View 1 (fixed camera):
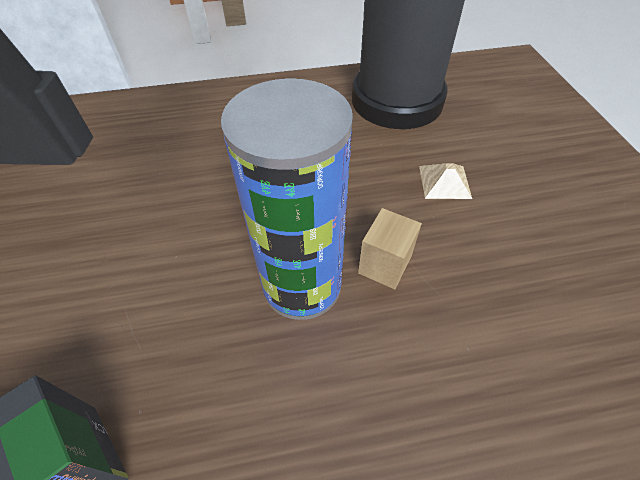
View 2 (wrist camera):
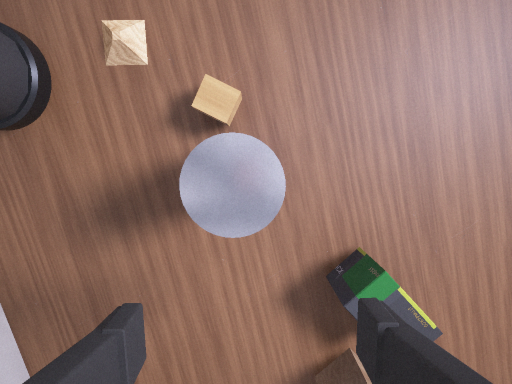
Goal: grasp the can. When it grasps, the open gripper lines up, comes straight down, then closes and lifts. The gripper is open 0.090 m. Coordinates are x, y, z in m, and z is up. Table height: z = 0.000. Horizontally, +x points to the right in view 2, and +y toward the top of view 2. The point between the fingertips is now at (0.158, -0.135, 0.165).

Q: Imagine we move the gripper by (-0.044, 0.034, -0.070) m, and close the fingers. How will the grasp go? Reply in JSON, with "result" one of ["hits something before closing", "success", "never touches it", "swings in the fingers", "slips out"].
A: {"result": "hits something before closing"}

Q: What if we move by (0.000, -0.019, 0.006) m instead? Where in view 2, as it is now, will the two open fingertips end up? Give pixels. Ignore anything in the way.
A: (143, 382) and (359, 376)

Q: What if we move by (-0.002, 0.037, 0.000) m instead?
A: (135, 247) and (356, 243)
